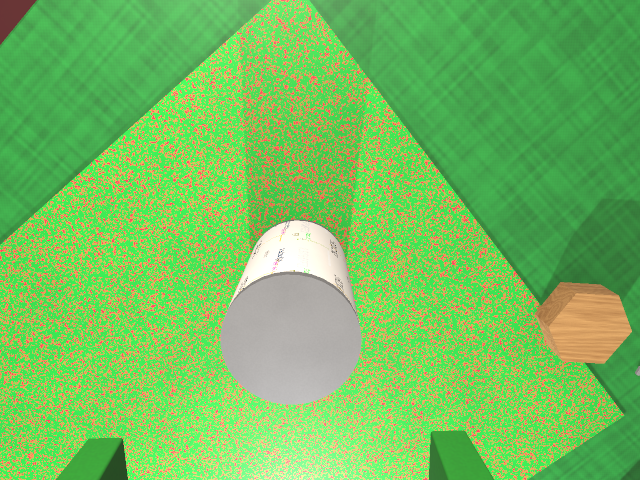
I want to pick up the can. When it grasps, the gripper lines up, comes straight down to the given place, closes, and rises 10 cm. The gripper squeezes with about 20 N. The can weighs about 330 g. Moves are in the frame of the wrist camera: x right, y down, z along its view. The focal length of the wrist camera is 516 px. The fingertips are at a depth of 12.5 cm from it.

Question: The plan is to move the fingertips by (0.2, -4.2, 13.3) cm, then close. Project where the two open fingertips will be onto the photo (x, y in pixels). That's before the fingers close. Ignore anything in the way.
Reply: (231, 267) and (377, 264)

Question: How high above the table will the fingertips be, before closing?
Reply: 9.8 cm

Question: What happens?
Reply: It slips out as the fingers close.
